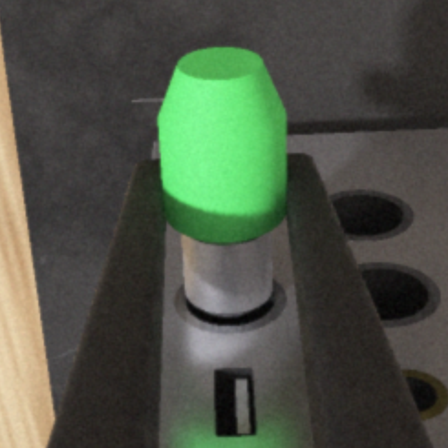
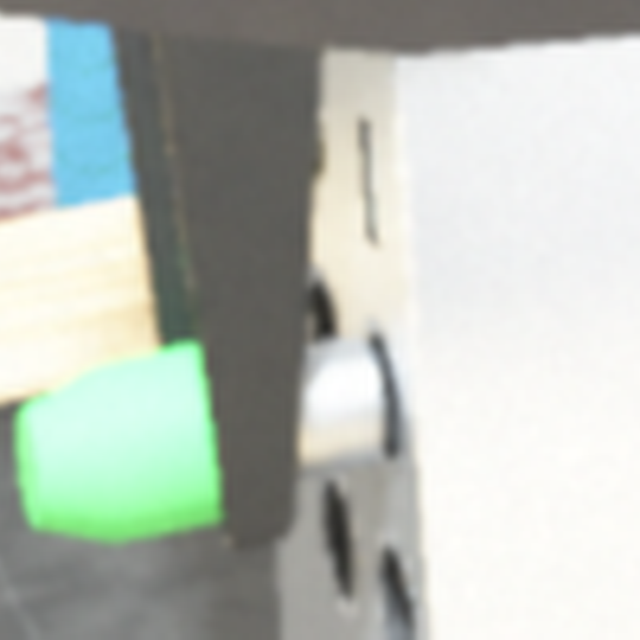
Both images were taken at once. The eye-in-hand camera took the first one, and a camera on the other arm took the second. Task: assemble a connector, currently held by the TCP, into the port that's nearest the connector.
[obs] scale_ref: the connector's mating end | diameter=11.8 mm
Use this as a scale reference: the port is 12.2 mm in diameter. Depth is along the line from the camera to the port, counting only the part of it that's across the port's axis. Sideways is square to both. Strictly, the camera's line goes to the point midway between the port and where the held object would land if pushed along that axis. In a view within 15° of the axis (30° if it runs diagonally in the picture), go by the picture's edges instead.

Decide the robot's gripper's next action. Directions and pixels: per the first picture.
It's lined up and straight, so slide it straight in.
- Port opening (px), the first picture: (230, 299)
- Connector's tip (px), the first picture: (229, 298)
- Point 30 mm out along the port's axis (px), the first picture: (221, 99)
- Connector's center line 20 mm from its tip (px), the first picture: (224, 169)
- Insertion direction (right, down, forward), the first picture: [0.05, 0.88, 0.48]
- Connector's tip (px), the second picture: (381, 396)
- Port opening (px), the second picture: (383, 395)
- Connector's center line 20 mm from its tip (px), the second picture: (181, 437)
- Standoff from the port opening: 0.2 mm
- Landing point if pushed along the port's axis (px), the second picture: (383, 396)
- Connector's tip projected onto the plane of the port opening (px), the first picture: (229, 299)
